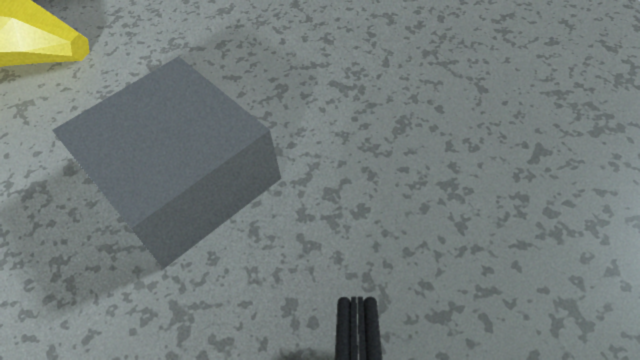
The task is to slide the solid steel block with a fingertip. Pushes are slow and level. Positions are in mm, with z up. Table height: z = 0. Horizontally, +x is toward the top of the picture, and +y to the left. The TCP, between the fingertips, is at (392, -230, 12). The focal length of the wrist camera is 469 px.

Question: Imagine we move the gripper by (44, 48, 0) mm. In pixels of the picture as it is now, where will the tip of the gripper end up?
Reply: (208, 187)

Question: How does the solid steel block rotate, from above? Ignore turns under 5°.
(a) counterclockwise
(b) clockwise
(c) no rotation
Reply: c

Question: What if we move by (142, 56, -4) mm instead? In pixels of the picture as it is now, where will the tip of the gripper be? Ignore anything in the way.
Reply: (222, 20)

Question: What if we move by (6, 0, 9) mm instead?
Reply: (355, 274)
